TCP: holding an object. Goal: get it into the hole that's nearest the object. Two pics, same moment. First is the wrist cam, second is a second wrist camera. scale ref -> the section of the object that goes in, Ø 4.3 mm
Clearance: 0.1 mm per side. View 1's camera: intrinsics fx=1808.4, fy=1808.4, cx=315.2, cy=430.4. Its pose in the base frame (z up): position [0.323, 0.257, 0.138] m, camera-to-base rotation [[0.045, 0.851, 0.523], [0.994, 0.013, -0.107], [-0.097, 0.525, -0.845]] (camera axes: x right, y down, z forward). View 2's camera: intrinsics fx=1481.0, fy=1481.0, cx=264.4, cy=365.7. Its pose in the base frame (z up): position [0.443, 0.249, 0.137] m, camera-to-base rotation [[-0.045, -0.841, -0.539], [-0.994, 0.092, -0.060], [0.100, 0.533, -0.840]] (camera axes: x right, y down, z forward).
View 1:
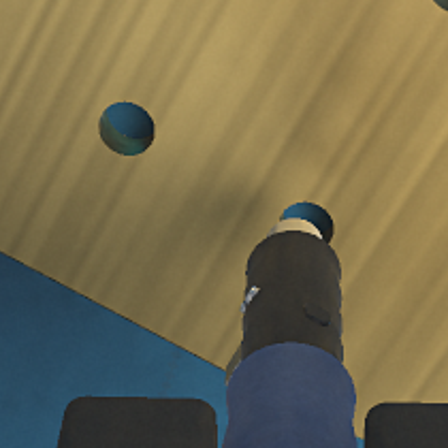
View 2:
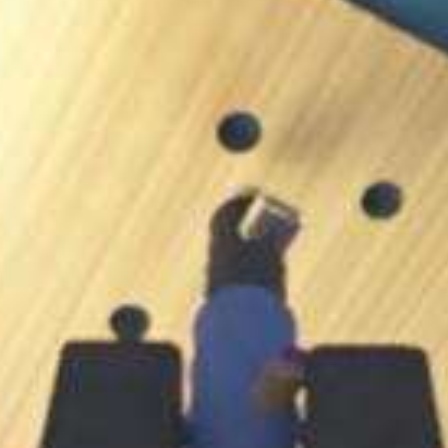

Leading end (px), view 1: [294, 243]
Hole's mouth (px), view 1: [305, 227]
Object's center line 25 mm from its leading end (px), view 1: [290, 416]
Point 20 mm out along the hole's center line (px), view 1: [277, 347]
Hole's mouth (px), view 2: [239, 132]
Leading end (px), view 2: [247, 205]
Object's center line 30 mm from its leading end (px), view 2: [244, 381]
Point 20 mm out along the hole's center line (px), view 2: [259, 226]
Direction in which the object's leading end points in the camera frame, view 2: [0.00, -0.53, 0.85]
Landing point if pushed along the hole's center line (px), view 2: [238, 162]
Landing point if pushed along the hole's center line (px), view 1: [306, 191]
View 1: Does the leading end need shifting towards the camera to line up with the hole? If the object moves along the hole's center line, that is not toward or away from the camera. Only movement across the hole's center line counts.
No
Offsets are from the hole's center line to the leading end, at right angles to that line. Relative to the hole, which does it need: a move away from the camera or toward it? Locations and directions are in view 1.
away
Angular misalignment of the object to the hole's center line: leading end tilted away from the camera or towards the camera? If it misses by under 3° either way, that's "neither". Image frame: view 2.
neither
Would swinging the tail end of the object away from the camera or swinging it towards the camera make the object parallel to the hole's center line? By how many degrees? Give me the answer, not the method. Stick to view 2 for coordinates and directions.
Away, 1°
